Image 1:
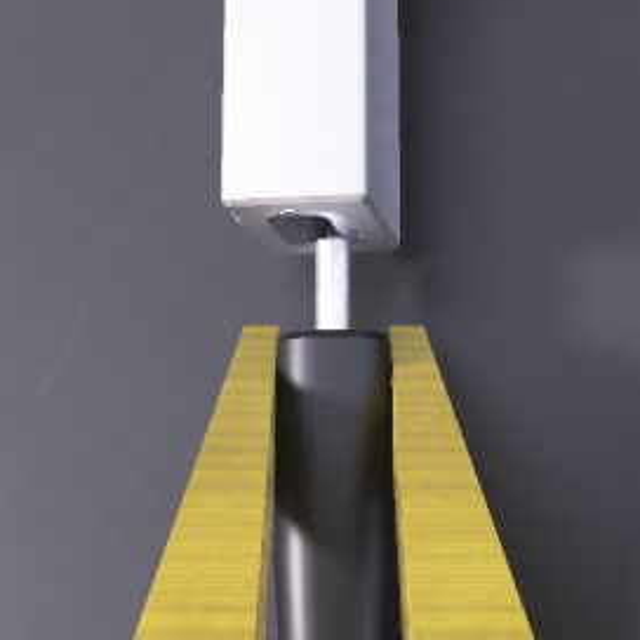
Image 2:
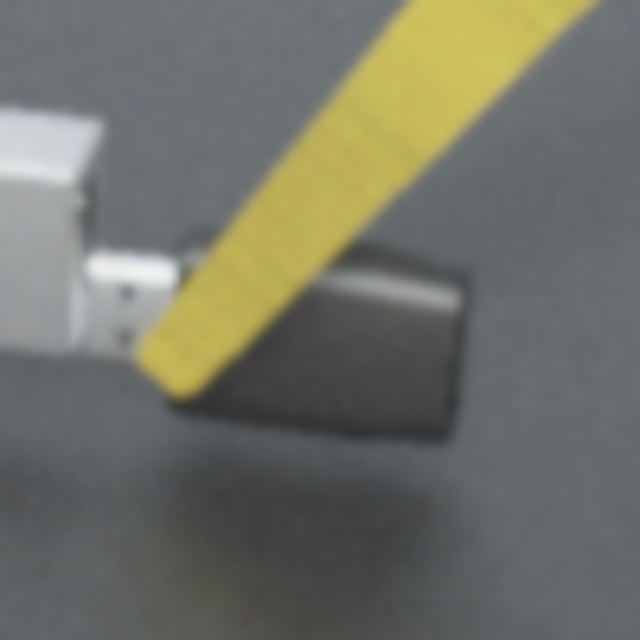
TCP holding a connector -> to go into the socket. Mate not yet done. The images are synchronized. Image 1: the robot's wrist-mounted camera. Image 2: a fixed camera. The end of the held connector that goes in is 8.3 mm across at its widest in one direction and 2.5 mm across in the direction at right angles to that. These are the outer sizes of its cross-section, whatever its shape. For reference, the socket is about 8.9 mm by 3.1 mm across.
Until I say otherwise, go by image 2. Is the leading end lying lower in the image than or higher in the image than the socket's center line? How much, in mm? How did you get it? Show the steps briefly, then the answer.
Leading end at (87, 305), socket at (86, 240)
Gap along the axis ≈ 0.1 mm
Pushed straight in, it lands at (85, 305)
Its miss has a component of 64.2 px toward the bottom of the picture
Scale that way ≈ 13.26 px/mm
Offset = 64.2 / 13.26 = 4.8 mm
Answer: lower, 4.8 mm
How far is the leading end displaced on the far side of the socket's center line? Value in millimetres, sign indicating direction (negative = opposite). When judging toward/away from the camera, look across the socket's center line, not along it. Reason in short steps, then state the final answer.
Image 2: leading end at (87, 305), socket at (86, 240)
Image 1: leading end at (333, 248), socket at (314, 229)
Let g be the gap along the axis, d the offset away from image 2's camera, and s the offset downward in image 2
s ≈ 4.8 mm
In image 2 it looks 0.7 mm out along the axis: 0.98 g + 0.19 d = 0.7
In image 1 it looks 1.3 mm across the axis (right is positive): 0.96 d - 0.27 s = 1.3
Solving: g = 0.2 mm, d = 2.7 mm
Answer: 2.7
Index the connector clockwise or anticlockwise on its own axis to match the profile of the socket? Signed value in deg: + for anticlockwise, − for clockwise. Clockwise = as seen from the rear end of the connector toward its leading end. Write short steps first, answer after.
Across its leading end, its midline runs from (83, 357) to (91, 253)
Matched to the socket, that would run from (85, 353) to (89, 256)
So it's rolled about 10° clockwise
Answer: 10
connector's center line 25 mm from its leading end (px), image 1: (333, 614)
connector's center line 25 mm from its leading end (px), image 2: (420, 349)
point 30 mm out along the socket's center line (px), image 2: (490, 291)
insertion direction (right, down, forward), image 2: [-0.94, -0.12, 0.33]
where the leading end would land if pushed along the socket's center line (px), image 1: (333, 246)
